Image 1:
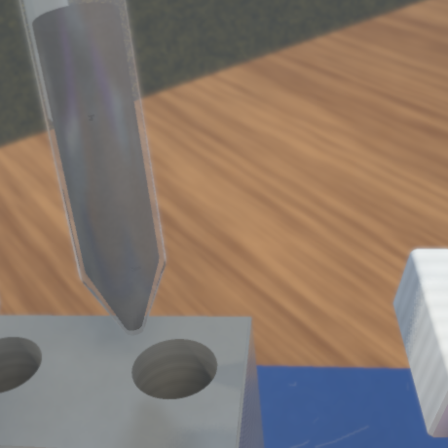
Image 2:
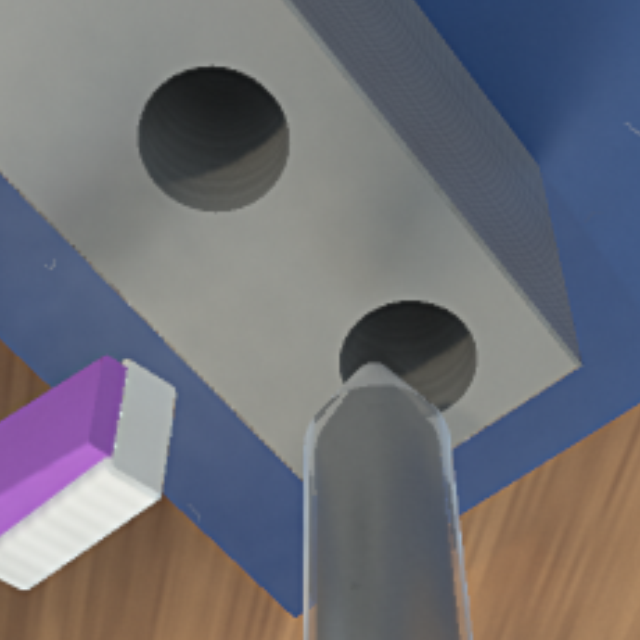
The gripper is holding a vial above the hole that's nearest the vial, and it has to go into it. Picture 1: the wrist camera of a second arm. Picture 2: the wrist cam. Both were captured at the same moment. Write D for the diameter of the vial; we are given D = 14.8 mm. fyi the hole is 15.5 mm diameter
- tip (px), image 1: (134, 328)
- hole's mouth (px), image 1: (174, 367)
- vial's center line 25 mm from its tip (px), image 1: (111, 205)
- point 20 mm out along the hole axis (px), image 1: (160, 277)
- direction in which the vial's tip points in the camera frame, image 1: [0.14, 0.88, 0.46]
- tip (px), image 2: (373, 377)
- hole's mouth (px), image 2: (408, 362)
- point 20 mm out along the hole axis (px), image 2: (416, 465)
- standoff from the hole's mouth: 9.6 mm
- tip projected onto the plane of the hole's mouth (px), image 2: (370, 330)
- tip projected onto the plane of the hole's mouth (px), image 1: (141, 370)
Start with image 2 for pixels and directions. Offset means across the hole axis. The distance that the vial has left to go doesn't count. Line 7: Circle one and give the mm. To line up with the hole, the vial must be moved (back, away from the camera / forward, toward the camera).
Back, away from the camera, 4.4 mm
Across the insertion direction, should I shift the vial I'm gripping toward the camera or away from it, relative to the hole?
I should shift it away from the camera.
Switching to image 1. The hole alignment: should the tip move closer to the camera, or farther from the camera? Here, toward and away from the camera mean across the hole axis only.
closer
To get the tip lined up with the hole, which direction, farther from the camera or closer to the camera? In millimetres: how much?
0.9 mm closer
